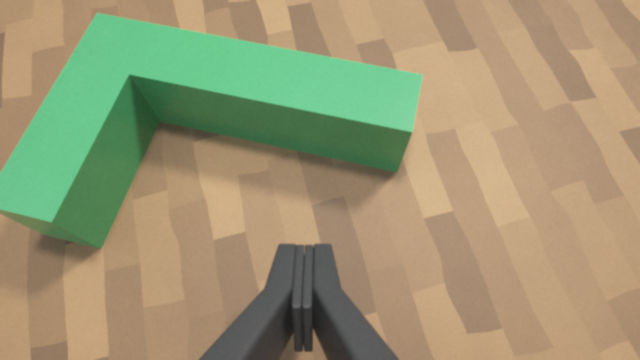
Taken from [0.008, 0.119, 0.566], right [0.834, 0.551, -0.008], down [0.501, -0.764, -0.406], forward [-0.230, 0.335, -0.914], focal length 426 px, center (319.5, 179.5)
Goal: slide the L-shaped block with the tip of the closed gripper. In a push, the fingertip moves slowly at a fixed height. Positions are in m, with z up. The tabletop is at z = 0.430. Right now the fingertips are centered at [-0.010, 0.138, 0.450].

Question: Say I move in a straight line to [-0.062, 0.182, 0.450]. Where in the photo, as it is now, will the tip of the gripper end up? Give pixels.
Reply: [251, 73]

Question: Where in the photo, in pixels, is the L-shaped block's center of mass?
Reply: [200, 112]

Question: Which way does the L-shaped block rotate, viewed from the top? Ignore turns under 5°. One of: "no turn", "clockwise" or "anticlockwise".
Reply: anticlockwise

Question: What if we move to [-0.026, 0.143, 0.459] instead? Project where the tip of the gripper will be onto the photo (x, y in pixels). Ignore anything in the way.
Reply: [265, 211]
